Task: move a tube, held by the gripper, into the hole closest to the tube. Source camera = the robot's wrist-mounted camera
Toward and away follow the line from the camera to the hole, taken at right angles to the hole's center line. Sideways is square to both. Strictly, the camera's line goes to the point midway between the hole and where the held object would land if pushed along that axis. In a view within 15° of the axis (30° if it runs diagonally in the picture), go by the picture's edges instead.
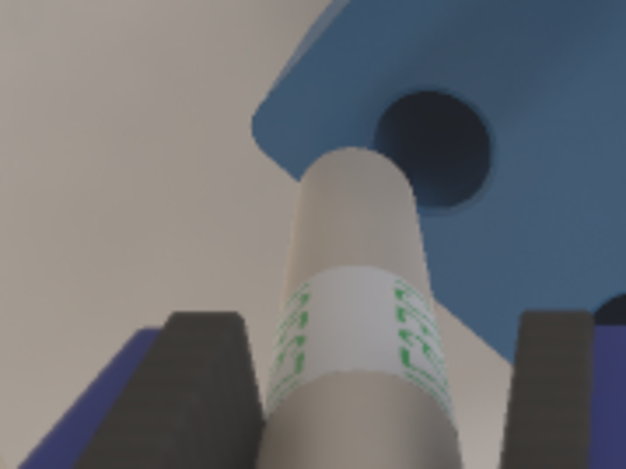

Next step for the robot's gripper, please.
Tilt the tube's rear end 4.9° left and 6.8° to the far side, pivoting on its leading end. Move the tube 0.80 cm right and 0.78 cm to the near side. Then push it straight in.

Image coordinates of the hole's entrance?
(432, 153)

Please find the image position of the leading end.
(356, 205)

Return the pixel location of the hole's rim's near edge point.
(448, 96)

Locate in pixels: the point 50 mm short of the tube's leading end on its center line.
(358, 326)

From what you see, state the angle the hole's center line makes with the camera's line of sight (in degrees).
17.0°

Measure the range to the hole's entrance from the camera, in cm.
18.6 cm

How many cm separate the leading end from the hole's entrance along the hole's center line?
0.75 cm

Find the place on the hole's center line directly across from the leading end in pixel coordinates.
(429, 170)

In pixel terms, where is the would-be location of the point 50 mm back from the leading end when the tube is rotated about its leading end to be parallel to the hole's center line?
(303, 366)
